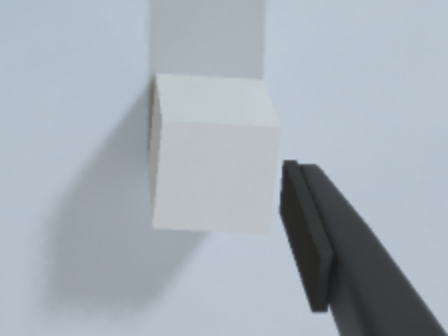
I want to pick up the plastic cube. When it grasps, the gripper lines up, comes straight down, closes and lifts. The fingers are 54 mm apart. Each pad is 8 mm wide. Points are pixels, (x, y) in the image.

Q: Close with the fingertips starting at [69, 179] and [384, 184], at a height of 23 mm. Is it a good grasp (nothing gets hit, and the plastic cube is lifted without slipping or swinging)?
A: No.
